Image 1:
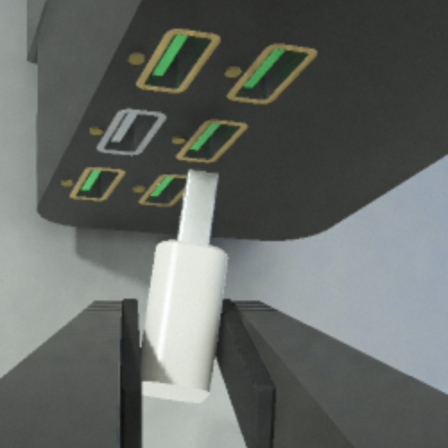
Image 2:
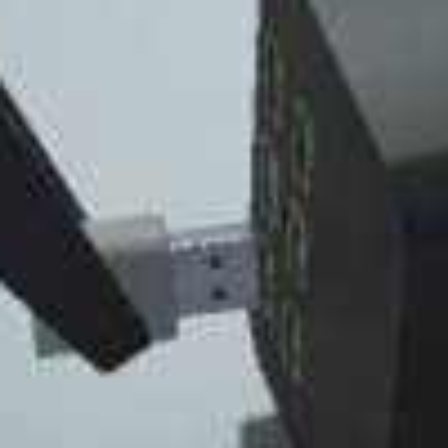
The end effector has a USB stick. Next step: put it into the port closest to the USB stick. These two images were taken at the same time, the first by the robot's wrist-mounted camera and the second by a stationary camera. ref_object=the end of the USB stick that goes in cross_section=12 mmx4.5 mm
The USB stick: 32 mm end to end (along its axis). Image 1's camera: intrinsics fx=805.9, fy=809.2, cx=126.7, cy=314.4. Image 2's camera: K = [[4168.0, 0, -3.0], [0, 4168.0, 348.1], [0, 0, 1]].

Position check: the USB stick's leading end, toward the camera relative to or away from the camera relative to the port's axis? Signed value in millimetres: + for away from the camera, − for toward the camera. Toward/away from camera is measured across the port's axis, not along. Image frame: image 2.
+2.8

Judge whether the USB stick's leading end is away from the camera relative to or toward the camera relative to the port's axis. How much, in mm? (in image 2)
Away, 2.8 mm

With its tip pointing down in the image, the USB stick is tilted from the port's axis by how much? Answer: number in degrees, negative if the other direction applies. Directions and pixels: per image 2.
+5

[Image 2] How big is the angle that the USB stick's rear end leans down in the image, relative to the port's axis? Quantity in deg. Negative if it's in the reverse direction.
-5

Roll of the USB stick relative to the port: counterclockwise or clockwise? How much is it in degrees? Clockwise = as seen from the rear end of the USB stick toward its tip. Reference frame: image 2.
Counterclockwise, 16°

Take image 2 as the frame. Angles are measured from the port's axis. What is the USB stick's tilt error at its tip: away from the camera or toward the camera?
The tip is off by 9° toward the camera.

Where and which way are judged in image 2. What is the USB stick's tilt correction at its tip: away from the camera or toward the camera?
The tip needs 9° away from the camera.
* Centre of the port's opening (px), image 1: (210, 142)
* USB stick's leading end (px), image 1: (200, 185)
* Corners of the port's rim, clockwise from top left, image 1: (211, 122), (241, 125), (210, 159), (181, 156)
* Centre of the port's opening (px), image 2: (297, 245)
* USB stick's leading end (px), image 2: (255, 264)
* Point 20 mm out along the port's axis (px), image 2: (161, 275)
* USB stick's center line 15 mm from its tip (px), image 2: (150, 278)
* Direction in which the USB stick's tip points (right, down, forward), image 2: [0.99, -0.14, 0.01]
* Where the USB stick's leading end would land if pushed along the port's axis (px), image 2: (295, 255)
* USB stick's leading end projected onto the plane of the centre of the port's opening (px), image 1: (198, 149)

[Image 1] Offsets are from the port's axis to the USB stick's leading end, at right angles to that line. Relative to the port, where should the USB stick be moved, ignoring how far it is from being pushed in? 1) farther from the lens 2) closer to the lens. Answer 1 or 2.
2
